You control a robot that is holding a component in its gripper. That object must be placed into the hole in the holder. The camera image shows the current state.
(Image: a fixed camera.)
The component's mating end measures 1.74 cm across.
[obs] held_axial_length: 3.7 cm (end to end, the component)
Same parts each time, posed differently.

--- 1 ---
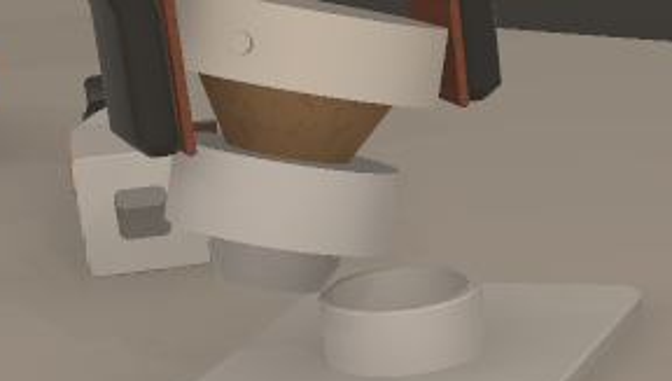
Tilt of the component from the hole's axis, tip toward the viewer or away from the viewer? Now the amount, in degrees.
toward, 8°
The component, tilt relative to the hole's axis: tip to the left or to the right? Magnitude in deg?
left, 15°
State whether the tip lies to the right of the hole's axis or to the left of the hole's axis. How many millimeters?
left, 16.9 mm
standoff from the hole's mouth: 2.1 mm

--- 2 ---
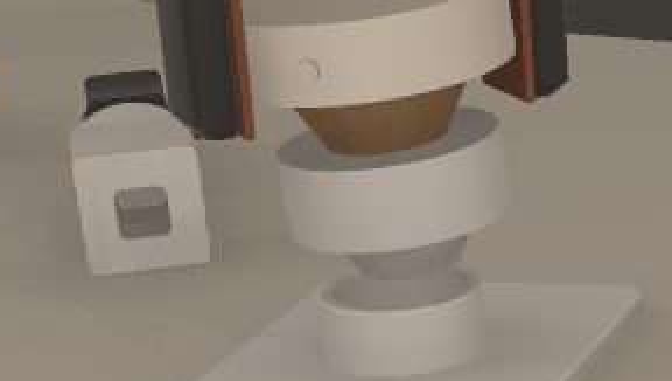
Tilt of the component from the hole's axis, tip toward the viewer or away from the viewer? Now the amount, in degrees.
away, 1°
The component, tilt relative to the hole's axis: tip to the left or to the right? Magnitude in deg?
right, 3°
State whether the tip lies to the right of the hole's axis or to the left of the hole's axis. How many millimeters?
right, 1.8 mm
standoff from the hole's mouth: 3.1 mm

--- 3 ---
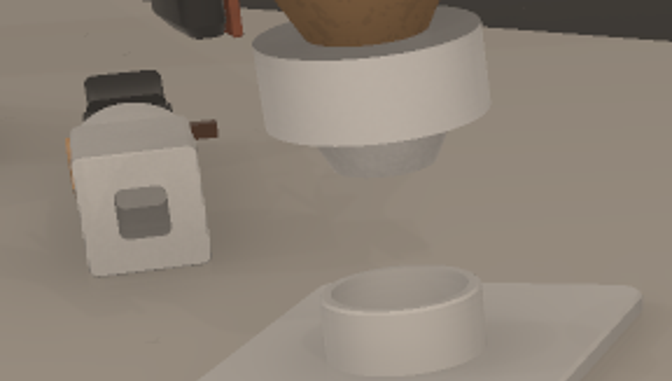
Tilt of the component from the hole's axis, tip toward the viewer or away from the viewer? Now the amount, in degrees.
away, 2°
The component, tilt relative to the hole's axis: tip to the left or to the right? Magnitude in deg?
right, 1°
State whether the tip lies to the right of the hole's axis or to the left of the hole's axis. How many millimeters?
right, 0.1 mm
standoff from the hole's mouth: 17.1 mm

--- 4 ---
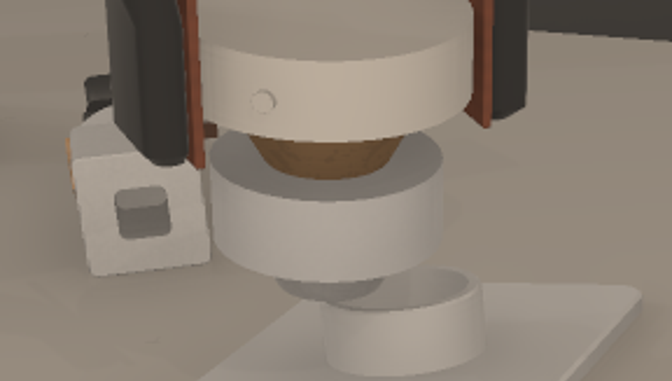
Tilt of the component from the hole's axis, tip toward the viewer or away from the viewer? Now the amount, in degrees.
away, 9°
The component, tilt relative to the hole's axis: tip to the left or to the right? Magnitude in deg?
left, 6°
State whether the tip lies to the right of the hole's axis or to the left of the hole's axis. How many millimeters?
left, 9.0 mm
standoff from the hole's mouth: 3.7 mm

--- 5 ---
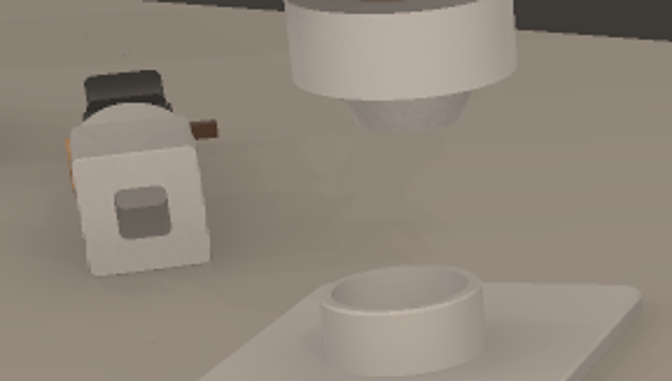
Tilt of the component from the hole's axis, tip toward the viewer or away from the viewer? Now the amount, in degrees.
away, 3°
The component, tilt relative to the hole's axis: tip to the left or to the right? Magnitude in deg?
left, 1°
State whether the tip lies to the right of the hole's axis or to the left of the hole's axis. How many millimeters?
right, 3.9 mm
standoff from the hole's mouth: 21.7 mm
